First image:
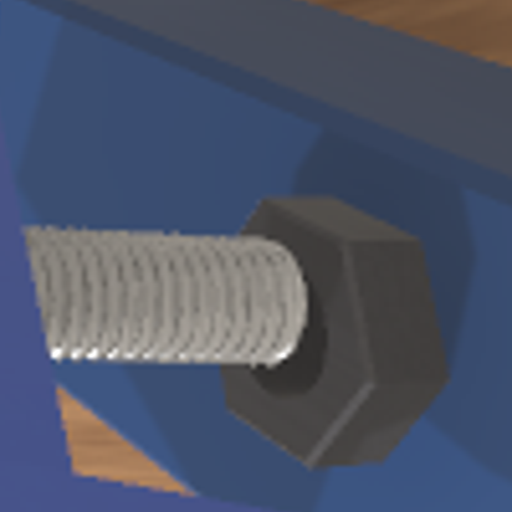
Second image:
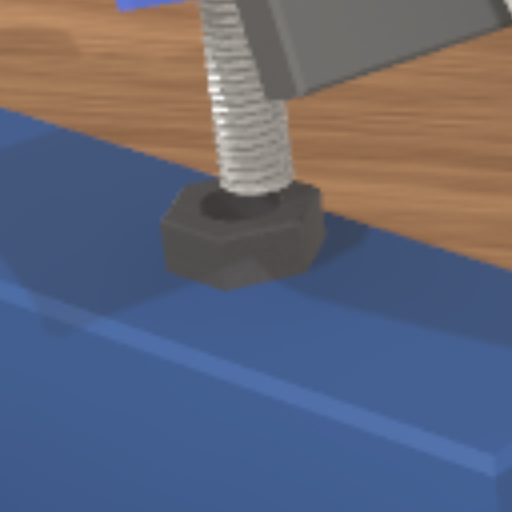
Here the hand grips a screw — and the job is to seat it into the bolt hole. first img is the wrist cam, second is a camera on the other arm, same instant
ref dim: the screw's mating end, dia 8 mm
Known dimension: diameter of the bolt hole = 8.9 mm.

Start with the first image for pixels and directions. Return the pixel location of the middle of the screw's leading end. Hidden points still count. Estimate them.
(270, 301)
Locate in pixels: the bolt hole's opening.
(281, 329)
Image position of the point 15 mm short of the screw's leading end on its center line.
(68, 293)
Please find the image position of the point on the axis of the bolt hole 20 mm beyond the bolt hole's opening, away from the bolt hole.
(16, 339)
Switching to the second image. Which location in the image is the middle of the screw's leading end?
(257, 181)
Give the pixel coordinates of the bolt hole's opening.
(240, 202)
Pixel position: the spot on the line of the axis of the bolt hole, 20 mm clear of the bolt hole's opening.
(219, 34)
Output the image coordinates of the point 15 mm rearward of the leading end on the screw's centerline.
(242, 52)
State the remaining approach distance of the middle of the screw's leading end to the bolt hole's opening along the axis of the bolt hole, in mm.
2 mm
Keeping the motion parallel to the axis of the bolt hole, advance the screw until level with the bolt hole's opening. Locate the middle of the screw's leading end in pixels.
(259, 196)
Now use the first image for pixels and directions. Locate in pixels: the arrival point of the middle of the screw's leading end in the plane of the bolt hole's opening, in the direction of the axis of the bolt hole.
(292, 301)
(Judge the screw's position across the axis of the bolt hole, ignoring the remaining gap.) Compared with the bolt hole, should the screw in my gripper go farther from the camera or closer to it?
It should go farther from the camera.
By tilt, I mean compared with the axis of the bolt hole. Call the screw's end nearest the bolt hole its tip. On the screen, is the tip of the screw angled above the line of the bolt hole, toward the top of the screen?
No
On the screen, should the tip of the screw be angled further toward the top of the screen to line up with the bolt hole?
Yes
